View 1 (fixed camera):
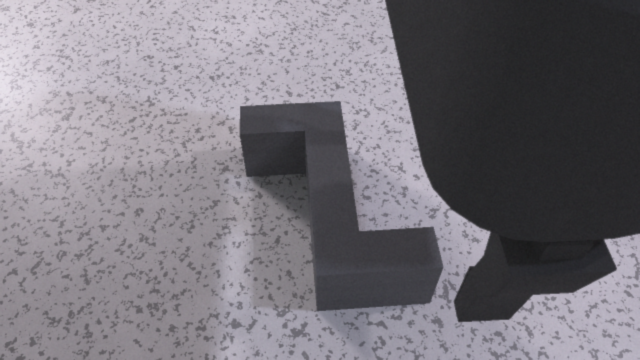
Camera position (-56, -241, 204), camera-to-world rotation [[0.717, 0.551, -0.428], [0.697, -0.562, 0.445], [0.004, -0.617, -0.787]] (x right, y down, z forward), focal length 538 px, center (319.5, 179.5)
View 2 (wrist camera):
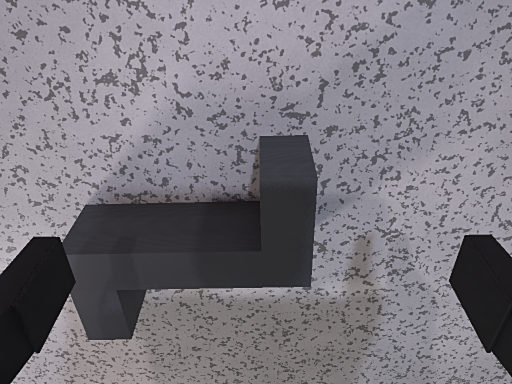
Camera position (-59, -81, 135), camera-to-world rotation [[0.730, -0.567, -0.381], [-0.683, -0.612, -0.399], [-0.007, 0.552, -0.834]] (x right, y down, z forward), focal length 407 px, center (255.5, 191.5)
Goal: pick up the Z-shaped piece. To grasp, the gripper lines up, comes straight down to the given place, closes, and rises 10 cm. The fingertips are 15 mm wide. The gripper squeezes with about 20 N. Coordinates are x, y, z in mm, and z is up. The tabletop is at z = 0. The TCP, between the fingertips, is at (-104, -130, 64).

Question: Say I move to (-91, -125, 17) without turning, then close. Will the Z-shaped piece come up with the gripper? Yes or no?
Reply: No

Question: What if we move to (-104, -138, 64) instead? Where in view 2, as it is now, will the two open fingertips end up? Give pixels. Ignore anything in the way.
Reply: (96, 281) and (474, 279)

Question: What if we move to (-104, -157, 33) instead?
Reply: (176, 241) and (459, 240)

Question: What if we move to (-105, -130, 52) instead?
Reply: (84, 230) and (435, 228)
